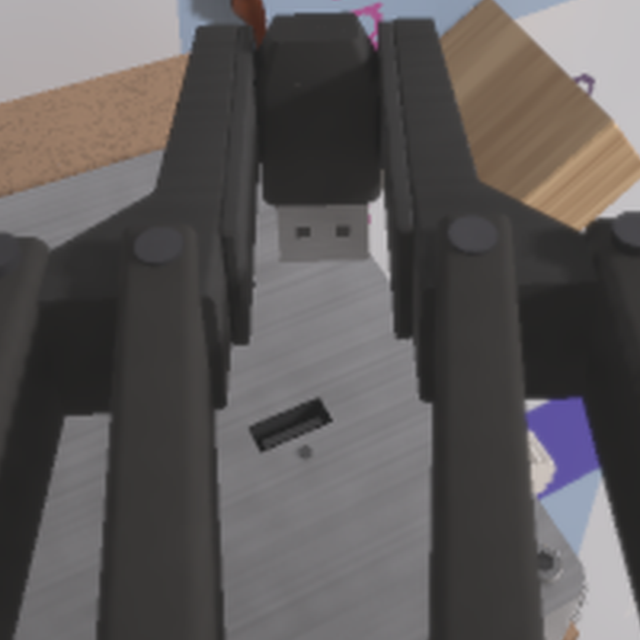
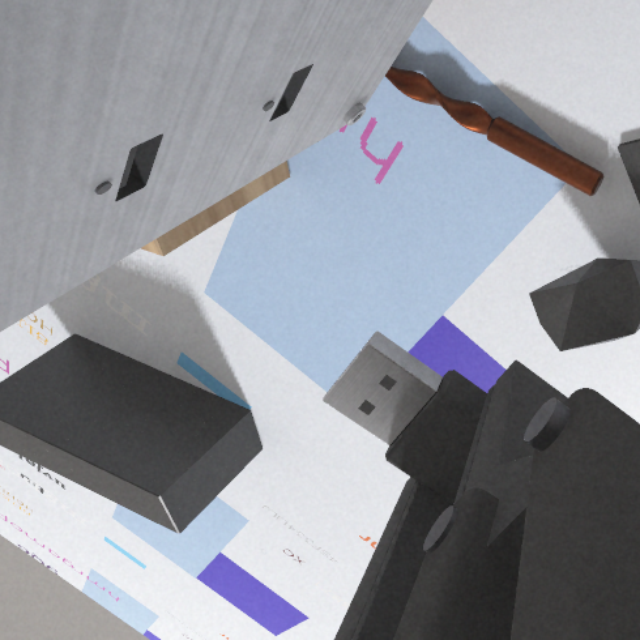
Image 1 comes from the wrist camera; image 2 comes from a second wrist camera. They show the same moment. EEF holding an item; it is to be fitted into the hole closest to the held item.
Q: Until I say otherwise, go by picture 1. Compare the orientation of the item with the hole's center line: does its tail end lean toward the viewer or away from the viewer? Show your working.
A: If it were straight, the item would be seen about 41° from end-on
It's seen about 44° from end-on
Its tail end leans 44 - 41 = 3° away from the viewer, so its leading end points toward the viewer
Final answer: away

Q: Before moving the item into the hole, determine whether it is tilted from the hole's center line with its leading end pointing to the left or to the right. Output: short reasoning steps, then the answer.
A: Leading end at (324,250)
30 mm back along its center line: (316,72)
If it were straight, that would be at (340,82)
The difference has a component of 24.6 px to the left
At about 8.3 px/mm, that's 24.6 / 8.3 = 3.0 mm
Its tail end leans asin(3.0 / 30) = 6° that way, so its leading end points to the right
Final answer: right

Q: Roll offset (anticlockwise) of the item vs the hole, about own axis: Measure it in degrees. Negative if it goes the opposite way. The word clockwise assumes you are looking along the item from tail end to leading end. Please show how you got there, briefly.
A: Across its leading end, its midline runs from (280,251) to (369,248)
Matched to the hole, that would run from (284,266) to (363,234)
So it's rolled about 27° clockwise
Final answer: -27

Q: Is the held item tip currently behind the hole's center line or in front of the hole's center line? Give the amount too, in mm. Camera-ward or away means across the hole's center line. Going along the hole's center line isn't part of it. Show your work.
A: Picture 1: leading end at (324,250), hole at (290,424)
Picture 2: leading end at (349,364), hole at (138,168)
Let g be the gap along the axis, d the offset away from picture 1's camera, and s the offset to the right in picture 1
s ≈ 2.7 mm
In picture 1 it looks 22.1 mm out along the axis: 0.55 g + 0.84 d - 0.01 s = 22.1
In picture 2 it looks 35.6 mm out along the axis: 0.94 g + 0.3 d + 0.16 s = 35.6
Solving: g = 36.7 mm, d = 2.3 mm
Final answer: behind, 2.3 mm
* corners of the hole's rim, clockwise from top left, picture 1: (246,427), (319,396), (333,421), (260,453)
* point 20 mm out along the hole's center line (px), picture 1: (297,341)
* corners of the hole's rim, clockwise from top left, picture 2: (130,148), (164,132), (145,186), (114,202)
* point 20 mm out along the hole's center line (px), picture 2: (261,276)
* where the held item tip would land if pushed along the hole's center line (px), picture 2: (139,181)
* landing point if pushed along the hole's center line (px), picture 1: (309,410)

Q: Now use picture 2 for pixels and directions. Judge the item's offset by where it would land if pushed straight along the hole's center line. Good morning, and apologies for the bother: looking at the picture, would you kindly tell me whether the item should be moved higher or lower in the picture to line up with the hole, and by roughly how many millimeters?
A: Higher, by 1.2 mm

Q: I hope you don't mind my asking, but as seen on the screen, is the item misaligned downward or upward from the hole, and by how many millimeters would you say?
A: Downward, 1.2 mm
